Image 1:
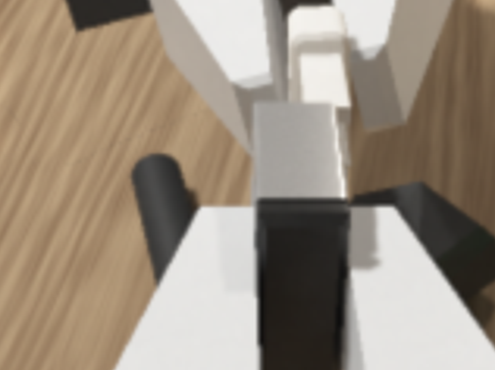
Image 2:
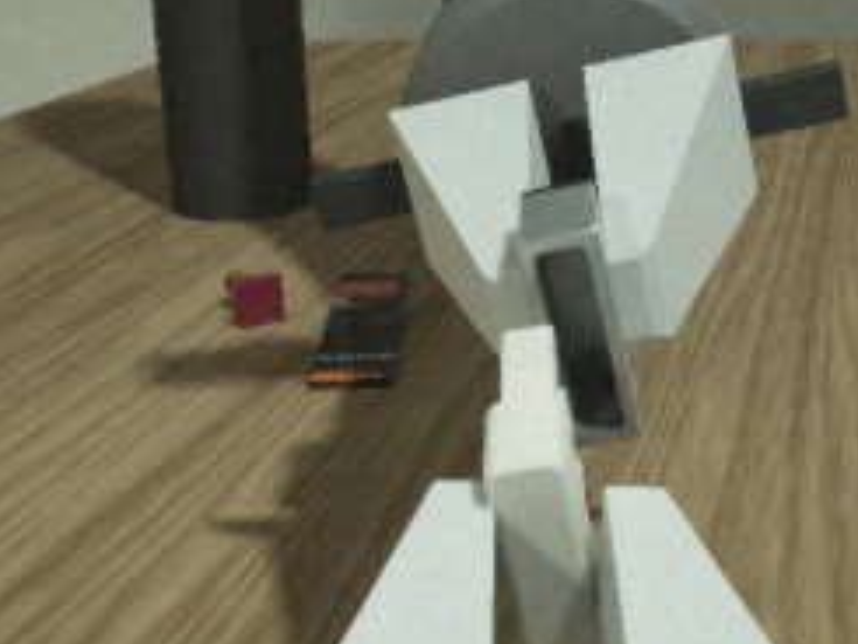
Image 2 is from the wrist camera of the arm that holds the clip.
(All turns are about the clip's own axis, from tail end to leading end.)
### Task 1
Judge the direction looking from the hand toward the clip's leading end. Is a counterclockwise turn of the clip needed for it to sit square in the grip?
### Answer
No
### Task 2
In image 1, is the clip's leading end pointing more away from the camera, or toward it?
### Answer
Toward
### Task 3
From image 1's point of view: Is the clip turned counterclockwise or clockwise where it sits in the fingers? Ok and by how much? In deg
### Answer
13 degrees clockwise
